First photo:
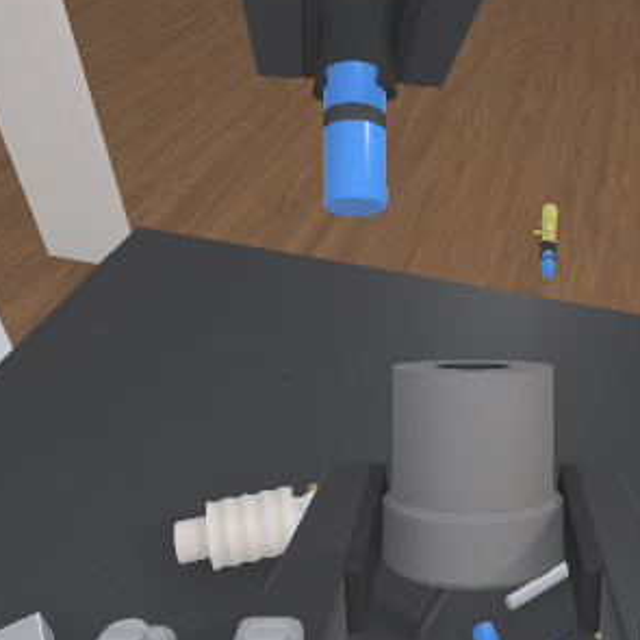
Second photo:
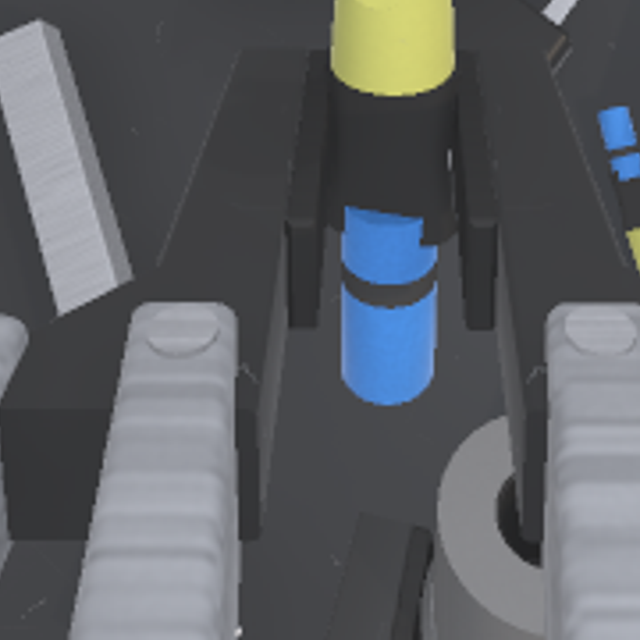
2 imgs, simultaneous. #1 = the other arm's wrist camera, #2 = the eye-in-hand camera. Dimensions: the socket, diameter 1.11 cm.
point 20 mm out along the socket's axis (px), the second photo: (561, 402)
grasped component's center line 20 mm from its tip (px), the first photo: (354, 86)
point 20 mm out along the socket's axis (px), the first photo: (472, 240)
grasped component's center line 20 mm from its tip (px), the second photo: (390, 208)
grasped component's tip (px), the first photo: (355, 207)
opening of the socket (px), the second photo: (549, 514)
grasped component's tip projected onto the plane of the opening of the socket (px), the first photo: (354, 368)
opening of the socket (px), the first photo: (472, 366)

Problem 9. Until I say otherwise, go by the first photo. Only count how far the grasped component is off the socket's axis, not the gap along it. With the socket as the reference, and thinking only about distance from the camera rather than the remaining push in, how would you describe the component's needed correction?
Further from the camera

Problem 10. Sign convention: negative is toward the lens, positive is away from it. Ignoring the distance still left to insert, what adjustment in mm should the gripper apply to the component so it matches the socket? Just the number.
2.5
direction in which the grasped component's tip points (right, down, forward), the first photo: [0.03, 0.98, -0.18]

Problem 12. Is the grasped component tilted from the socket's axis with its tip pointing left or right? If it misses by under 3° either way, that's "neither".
neither
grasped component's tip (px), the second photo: (387, 369)

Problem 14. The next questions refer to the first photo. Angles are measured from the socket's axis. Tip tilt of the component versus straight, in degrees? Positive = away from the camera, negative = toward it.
-10°

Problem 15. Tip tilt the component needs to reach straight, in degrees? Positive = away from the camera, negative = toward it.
+10°
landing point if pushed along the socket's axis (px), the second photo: (386, 510)
